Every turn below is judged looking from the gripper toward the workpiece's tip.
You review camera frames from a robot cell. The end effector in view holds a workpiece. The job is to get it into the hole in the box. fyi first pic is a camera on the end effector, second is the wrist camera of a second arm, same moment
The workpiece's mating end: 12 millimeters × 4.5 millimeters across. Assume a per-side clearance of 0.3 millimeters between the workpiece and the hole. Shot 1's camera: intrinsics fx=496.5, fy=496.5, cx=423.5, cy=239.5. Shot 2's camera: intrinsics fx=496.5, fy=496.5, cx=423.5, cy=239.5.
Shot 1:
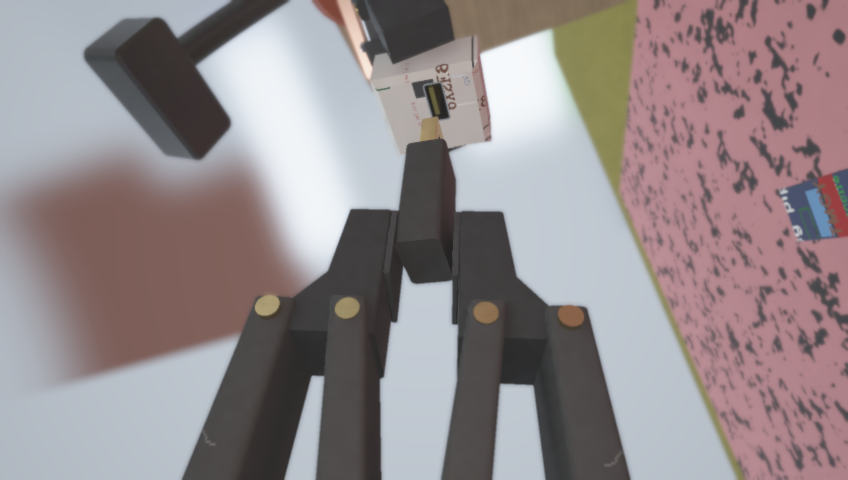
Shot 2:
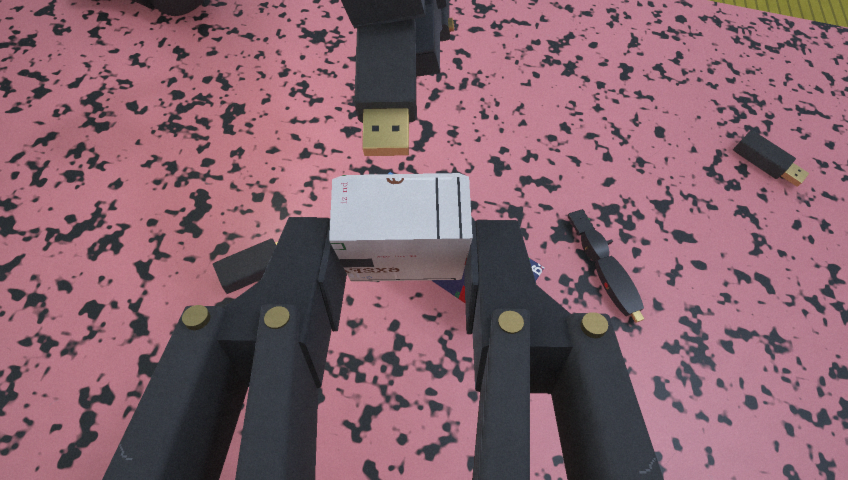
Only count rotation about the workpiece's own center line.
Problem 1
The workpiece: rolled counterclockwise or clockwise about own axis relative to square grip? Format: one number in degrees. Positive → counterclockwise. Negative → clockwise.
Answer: 12
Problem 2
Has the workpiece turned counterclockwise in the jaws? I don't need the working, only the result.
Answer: yes
